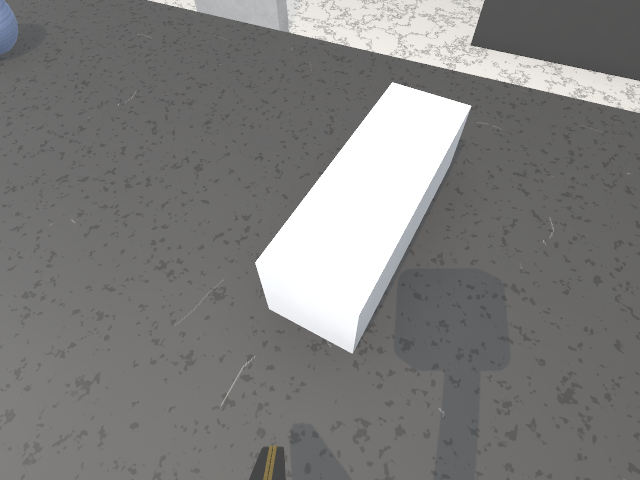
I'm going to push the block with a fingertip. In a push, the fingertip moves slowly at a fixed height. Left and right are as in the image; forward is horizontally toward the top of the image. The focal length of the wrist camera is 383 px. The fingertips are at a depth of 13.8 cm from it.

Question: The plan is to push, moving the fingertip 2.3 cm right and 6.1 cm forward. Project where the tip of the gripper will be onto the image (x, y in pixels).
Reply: (334, 297)

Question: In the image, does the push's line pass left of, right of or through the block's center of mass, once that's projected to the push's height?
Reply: Through it

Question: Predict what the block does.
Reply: It slides along with almost no turn.

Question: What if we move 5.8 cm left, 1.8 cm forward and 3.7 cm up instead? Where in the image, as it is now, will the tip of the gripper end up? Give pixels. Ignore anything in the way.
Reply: (76, 371)
